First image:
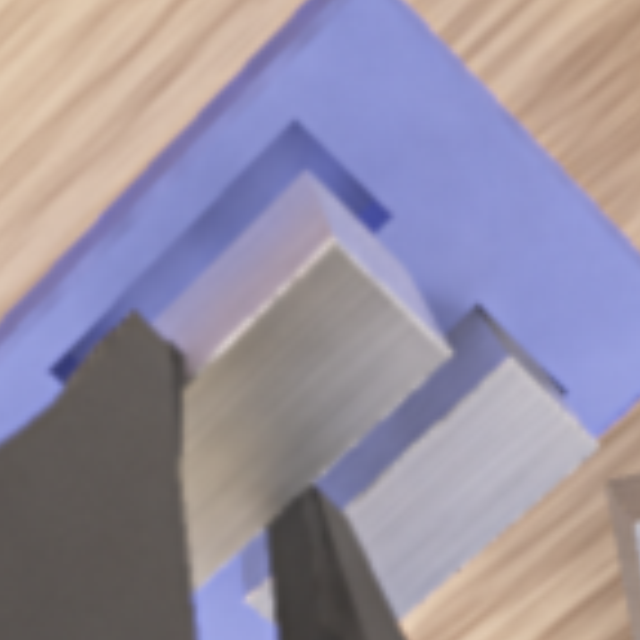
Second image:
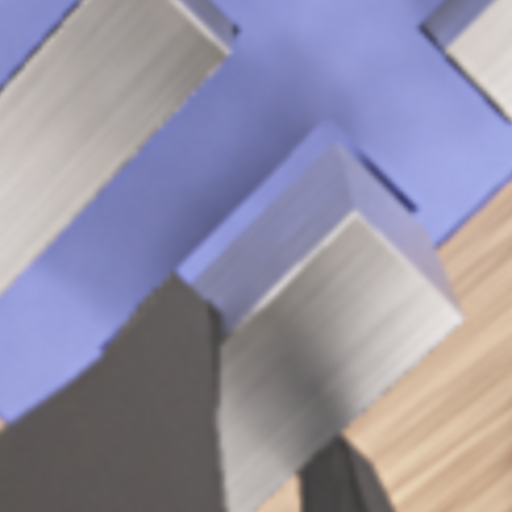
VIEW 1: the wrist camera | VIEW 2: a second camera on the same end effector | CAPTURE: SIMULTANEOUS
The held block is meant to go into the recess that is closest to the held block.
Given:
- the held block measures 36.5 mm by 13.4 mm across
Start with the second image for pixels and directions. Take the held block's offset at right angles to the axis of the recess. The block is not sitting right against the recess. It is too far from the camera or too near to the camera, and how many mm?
Too near to the camera, by 1.6 mm.
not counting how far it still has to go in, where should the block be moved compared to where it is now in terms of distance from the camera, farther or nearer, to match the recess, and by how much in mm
farther, 1.6 mm
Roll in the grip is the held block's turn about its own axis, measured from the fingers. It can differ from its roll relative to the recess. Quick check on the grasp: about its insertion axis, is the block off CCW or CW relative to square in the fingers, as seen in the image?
CCW
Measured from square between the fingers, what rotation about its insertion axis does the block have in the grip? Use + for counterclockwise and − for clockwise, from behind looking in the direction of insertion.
2°
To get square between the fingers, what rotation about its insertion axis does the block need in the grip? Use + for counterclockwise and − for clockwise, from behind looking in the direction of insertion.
-2°
